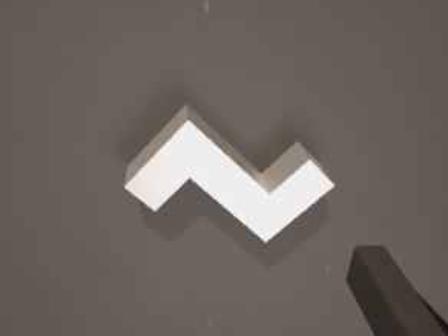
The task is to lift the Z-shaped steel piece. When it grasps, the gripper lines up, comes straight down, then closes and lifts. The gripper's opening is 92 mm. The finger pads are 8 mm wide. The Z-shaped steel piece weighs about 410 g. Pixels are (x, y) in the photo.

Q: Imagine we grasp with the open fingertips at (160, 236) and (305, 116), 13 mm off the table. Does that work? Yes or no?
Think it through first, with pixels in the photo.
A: Way in: clear.
The fingers overlap it by 10 mm from their tips.
Width at the pads: 19 mm
Once gripped, the pads press on it head-on.
Weight: about 410 g
Center of mass: (227, 175), 1 mm horizontally from the middle of where it's gripped
The pads can hold that.
Answer: Yes
